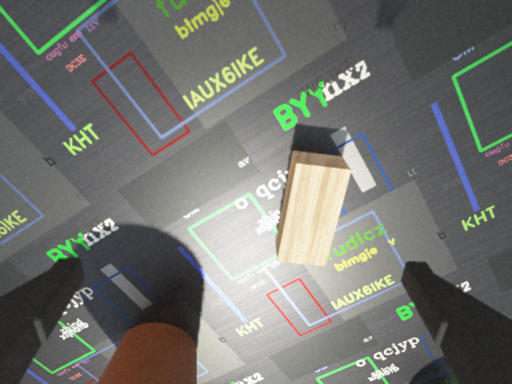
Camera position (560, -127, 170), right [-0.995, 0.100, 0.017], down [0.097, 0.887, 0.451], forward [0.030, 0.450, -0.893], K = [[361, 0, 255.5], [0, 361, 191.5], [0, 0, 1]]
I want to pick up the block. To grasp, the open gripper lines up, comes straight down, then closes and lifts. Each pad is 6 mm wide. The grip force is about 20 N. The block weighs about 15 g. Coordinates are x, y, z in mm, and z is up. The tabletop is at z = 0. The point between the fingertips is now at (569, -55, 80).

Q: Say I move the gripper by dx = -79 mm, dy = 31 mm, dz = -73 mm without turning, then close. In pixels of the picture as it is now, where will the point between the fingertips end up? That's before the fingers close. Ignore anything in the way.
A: (402, 213)

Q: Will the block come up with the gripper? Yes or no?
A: No

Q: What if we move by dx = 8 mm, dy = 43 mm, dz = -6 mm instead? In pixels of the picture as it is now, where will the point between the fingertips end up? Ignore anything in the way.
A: (238, 351)

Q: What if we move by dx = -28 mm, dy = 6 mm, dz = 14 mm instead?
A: (343, 309)

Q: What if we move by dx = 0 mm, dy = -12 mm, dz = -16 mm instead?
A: (240, 210)

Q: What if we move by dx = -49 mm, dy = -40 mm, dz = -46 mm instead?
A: (364, 92)
